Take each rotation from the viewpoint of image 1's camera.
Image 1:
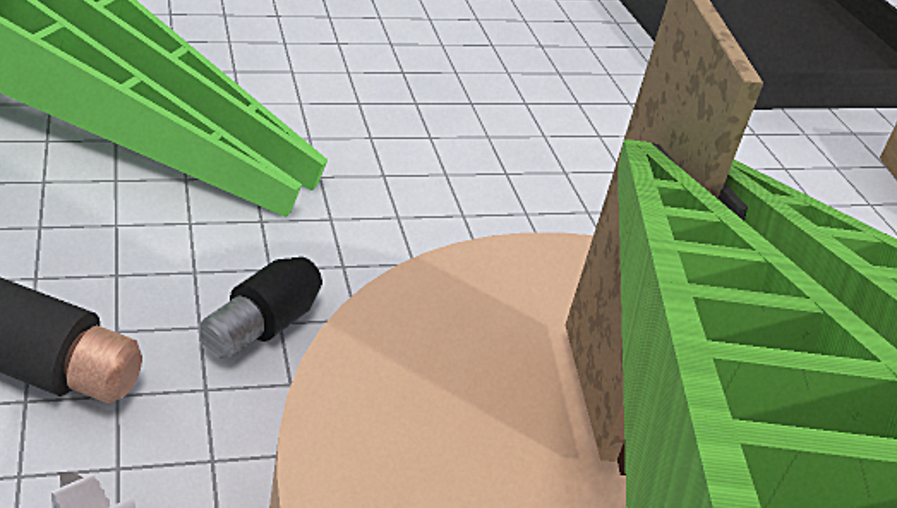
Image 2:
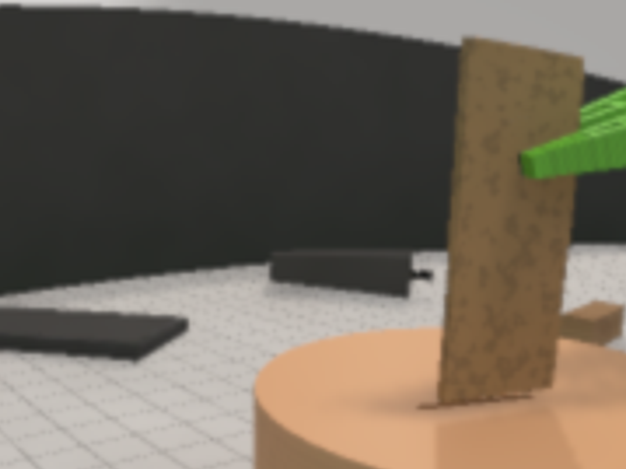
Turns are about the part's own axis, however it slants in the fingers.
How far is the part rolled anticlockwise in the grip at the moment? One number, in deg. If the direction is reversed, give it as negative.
4
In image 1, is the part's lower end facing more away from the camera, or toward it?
Away
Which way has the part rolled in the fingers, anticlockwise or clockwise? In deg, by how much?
Anticlockwise, 4°
